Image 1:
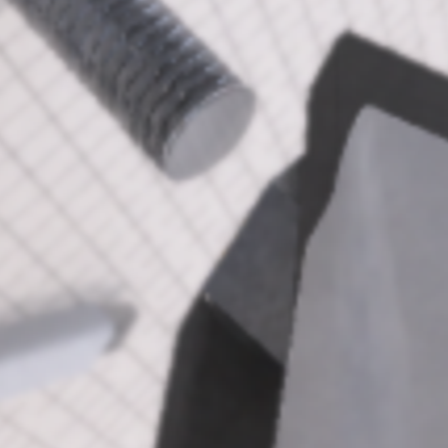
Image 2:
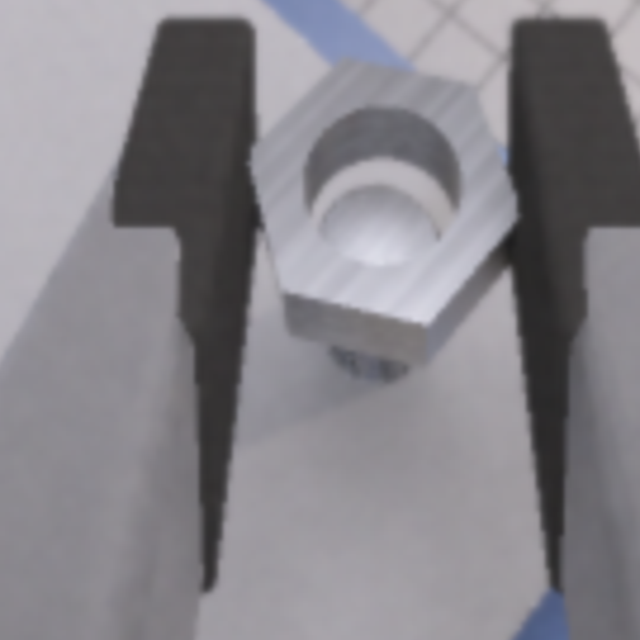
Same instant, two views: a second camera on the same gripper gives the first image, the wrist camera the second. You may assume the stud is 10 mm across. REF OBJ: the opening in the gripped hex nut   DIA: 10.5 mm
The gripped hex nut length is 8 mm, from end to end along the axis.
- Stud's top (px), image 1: (213, 136)
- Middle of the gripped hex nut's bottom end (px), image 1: (278, 218)
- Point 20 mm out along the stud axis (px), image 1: (384, 316)
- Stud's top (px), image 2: (376, 250)
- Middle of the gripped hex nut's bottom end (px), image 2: (382, 232)
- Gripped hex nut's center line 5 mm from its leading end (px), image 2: (382, 203)
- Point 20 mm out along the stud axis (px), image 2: (377, 184)
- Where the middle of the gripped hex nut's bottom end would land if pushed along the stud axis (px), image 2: (381, 259)
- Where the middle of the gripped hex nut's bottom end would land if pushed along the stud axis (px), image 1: (205, 141)
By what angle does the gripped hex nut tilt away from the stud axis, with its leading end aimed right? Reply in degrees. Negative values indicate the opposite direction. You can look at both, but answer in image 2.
0
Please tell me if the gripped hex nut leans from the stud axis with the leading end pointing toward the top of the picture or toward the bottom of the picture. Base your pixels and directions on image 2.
Down
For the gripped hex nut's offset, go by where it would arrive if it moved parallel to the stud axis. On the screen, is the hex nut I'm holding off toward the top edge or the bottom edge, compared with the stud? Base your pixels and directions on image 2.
bottom
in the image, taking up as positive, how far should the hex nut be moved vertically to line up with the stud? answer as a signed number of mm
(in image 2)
+0.6 mm
